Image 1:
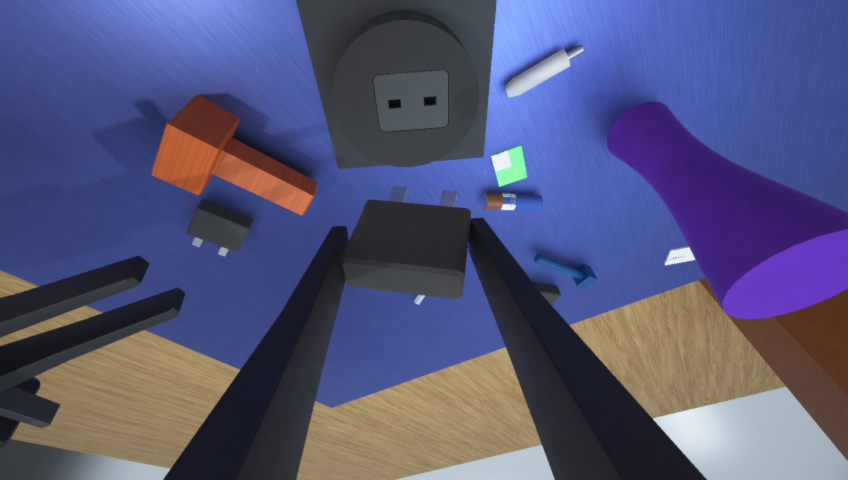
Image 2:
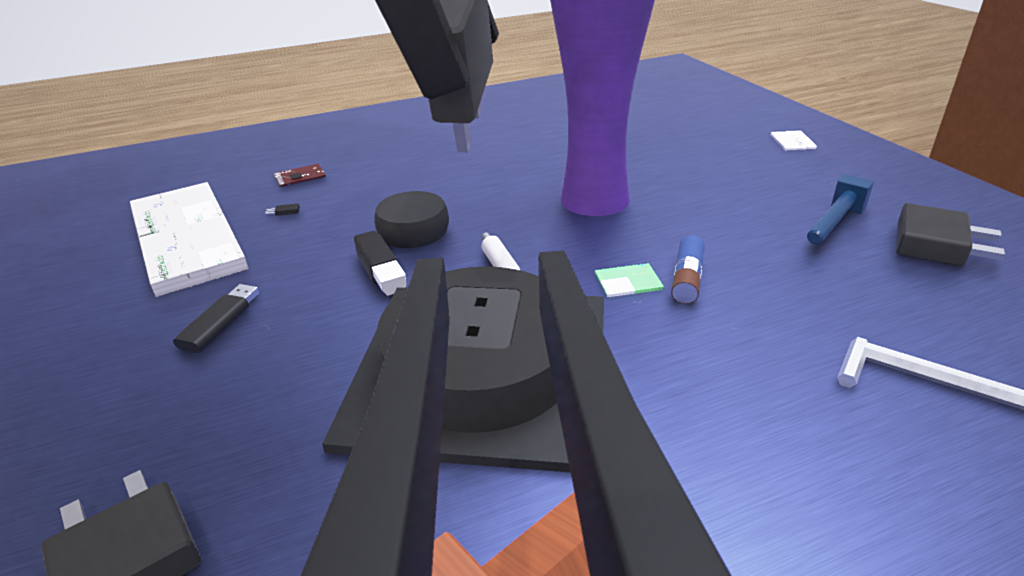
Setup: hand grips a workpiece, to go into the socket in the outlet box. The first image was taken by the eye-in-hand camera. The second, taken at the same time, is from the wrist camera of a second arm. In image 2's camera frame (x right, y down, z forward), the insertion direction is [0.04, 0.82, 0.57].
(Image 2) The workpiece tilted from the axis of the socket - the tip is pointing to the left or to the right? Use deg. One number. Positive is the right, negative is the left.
3
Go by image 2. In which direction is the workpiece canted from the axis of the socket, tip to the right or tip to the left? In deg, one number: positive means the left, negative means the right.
-3
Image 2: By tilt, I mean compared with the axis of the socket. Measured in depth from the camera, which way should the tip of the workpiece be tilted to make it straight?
Toward the camera
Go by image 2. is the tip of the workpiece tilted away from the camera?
yes
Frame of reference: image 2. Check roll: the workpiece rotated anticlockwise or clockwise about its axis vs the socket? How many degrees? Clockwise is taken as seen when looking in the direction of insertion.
Clockwise, 2°
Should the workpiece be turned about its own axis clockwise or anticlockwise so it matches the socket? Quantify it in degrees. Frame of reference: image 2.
Anticlockwise, 2°
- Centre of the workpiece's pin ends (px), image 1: [424, 191]
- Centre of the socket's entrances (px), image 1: [412, 102]
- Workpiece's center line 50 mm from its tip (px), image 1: [401, 277]
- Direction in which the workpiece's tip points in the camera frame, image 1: [0.17, -0.69, 0.70]
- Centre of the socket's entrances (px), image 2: [477, 315]
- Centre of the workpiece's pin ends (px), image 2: [470, 130]
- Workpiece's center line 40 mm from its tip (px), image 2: [456, 31]
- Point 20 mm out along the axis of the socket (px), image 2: [474, 279]
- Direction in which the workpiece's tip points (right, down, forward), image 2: [0.07, 0.66, 0.74]
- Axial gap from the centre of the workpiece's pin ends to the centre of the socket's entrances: 88.3 mm
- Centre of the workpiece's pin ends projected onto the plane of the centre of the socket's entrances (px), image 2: [484, 314]
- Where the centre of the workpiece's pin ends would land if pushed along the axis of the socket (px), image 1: [414, 107]
